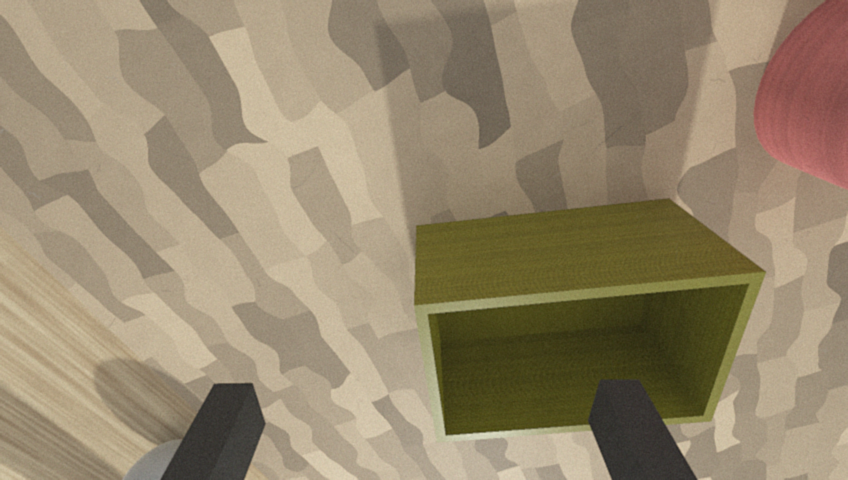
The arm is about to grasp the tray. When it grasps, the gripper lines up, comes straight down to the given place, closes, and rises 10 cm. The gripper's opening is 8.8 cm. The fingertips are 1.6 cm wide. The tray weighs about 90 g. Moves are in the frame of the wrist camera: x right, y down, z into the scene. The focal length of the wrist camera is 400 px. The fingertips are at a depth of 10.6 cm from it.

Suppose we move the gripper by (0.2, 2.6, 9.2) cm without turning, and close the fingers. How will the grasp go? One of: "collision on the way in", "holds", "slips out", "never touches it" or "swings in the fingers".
collision on the way in

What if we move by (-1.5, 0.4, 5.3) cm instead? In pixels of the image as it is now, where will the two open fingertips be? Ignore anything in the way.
(278, 357) and (499, 355)

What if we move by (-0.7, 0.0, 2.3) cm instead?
(268, 372) and (540, 369)

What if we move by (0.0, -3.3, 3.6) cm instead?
(302, 268) and (549, 266)

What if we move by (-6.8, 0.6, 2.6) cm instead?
(88, 387) and (353, 385)
